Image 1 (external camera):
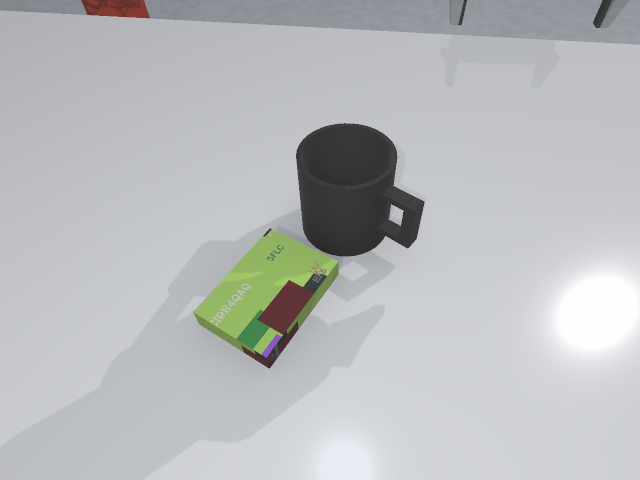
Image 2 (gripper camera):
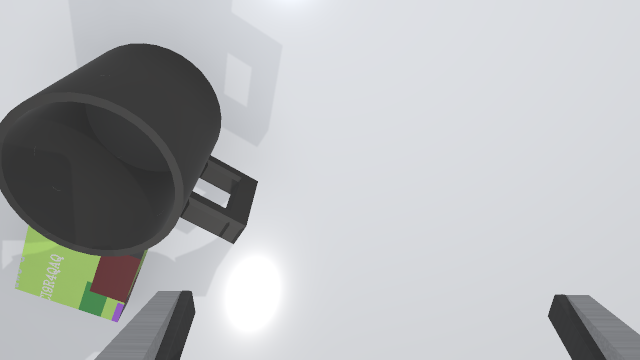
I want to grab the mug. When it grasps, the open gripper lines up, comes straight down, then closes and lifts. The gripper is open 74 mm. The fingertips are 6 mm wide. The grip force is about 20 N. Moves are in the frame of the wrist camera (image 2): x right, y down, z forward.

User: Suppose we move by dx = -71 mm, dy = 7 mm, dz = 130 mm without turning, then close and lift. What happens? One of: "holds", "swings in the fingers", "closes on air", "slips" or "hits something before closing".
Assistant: closes on air

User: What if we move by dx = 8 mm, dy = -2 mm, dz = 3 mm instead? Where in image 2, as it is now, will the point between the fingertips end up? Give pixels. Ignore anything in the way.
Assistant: (408, 289)

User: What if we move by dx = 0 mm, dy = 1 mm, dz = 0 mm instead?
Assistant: (371, 306)
